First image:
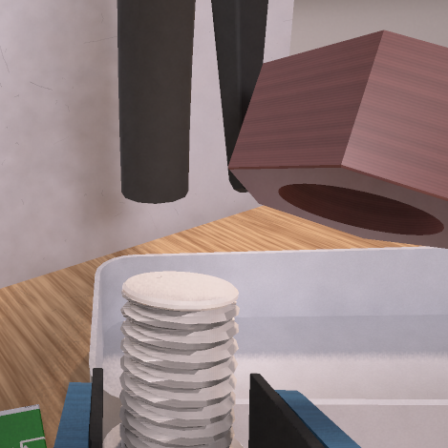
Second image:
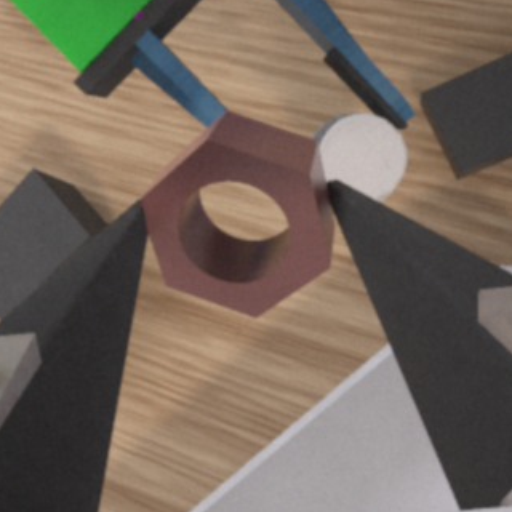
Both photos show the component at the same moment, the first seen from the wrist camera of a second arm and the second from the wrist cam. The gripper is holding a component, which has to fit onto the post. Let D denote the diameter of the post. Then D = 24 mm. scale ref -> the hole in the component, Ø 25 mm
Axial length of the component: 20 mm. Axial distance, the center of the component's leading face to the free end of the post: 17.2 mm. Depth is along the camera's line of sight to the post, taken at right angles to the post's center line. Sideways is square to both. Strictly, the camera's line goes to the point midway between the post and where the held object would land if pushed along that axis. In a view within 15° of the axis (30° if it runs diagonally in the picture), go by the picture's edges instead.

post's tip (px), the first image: (179, 284)
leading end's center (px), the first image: (354, 210)
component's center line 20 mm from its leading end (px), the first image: (388, 102)
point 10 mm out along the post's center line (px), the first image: (180, 236)
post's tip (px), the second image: (362, 157)
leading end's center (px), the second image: (249, 195)
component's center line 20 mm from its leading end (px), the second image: (233, 233)
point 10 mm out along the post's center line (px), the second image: (365, 156)
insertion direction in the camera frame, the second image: [0.14, -0.05, 0.99]
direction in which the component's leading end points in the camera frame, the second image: [0.21, -0.43, 0.88]
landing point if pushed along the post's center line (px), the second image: (255, 193)
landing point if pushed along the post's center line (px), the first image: (347, 307)
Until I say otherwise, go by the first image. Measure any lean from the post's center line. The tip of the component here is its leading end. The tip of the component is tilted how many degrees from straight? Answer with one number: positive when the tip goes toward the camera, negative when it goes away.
+18.9°
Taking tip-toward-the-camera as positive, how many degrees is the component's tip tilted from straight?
18.9 degrees
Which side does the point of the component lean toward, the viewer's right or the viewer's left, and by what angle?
The viewer's left, 14.3°
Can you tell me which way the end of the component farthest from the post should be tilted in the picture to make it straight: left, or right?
Left
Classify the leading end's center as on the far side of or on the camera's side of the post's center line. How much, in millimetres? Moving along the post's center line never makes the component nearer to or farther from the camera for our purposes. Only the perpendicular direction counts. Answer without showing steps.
camera's side, 4.1 mm
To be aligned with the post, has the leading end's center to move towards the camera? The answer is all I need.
no
